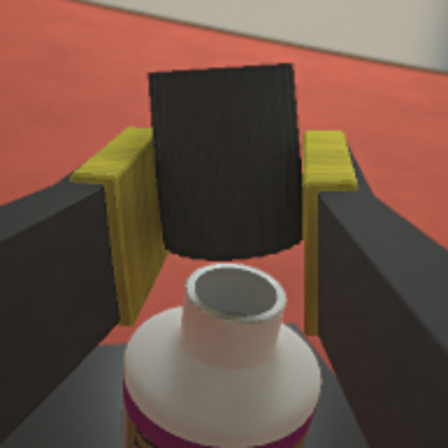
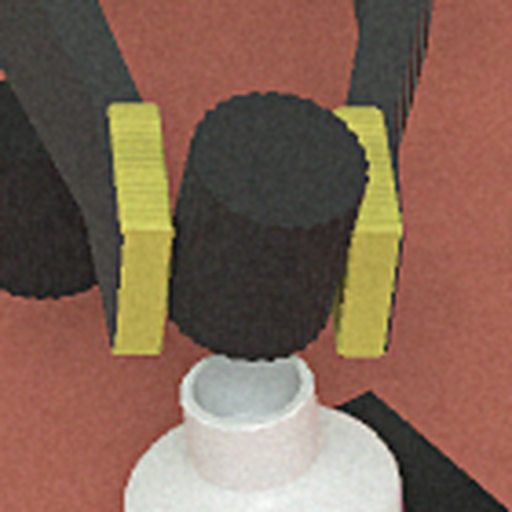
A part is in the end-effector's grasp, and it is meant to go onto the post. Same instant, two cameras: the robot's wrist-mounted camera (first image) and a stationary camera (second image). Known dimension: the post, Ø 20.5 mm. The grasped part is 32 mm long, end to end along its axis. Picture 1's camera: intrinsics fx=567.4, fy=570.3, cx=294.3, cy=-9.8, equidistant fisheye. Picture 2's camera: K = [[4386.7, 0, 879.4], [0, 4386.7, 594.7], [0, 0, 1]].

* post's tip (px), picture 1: [236, 290]
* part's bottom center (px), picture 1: [235, 238]
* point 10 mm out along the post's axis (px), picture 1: [242, 250]
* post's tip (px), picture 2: [246, 385]
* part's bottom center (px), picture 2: [244, 293]
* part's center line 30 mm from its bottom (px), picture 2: [278, 166]
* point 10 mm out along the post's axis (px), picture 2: [239, 335]
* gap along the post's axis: 14.9 mm
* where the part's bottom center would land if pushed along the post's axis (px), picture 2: [255, 368]
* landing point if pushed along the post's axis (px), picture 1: [225, 299]
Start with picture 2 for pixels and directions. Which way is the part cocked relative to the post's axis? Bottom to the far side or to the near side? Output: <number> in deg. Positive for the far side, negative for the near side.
+14
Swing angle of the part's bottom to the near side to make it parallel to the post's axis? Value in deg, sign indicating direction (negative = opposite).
+14
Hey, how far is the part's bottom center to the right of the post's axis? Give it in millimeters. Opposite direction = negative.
+1.7
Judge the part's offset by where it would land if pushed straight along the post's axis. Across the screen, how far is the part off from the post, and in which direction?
1.7 mm to the right
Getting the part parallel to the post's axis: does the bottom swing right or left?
right
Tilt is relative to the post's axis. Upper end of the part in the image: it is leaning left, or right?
right
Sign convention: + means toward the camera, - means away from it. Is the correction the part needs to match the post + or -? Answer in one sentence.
The correction is +.
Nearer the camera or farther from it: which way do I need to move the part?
Nearer the camera.
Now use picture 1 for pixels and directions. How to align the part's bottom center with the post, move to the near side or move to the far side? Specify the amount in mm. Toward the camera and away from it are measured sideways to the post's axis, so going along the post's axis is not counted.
far side, 3.6 mm
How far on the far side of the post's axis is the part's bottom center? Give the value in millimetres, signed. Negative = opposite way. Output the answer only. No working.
-3.6
